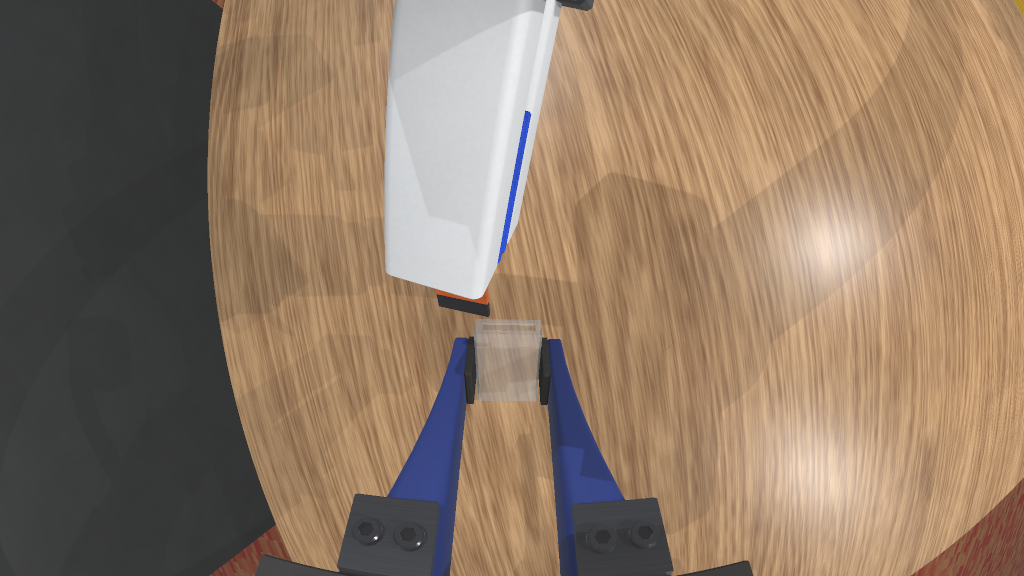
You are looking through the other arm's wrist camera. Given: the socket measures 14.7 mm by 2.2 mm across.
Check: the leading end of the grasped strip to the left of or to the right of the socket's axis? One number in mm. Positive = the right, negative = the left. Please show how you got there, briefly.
Leading end at (464, 310), socket at (508, 326)
Gap along the axis ≈ 12.3 mm
Pushed straight in, it lands at (466, 345)
Its miss has a component of 42.1 px to the left
Scale that way ≈ 3.64 px/mm
Offset = 42.1 / 3.64 = 11.6 mm
Answer: -11.6

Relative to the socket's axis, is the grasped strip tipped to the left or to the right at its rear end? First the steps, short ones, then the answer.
Leading end at (464, 310)
10 mm back along its center line: (459, 278)
If it were straight, that would be at (461, 276)
The difference has a component of 2.4 px to the left
At about 4.26 px/mm, that's 2.4 / 4.26 = 0.6 mm
Its rear end leans asin(0.6 / 10) = 3° that way, so its leading end points to the right
Answer: left

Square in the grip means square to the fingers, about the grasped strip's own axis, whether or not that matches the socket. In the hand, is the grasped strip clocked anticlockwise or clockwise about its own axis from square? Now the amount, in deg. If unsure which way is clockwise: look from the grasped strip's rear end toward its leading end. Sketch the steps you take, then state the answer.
Across its leading end, its midline runs from (439, 304) to (489, 315)
Square in the fingers, that would run from (438, 306) to (490, 313)
So it's rolled about 6° clockwise
Answer: clockwise, 6°

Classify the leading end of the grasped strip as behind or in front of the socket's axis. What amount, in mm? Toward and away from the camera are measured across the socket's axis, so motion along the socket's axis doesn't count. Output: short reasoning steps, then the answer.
Leading end at (464, 310), socket at (508, 326)
Gap along the axis ≈ 12.3 mm
Pushed straight in, it lands at (466, 345)
Its miss has a component of 17.6 px toward the viewer
Scale that way ≈ 2.47 px/mm
Offset = 17.6 / 2.47 = 7.1 mm
Answer: in front, 7.1 mm

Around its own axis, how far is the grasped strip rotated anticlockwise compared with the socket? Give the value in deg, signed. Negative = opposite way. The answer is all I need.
-19

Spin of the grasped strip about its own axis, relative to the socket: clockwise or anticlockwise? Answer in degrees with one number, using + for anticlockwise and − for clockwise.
-19
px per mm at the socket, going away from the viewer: 2.4
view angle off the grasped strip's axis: 49°
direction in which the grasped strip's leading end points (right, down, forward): [0.04, 0.79, 0.62]
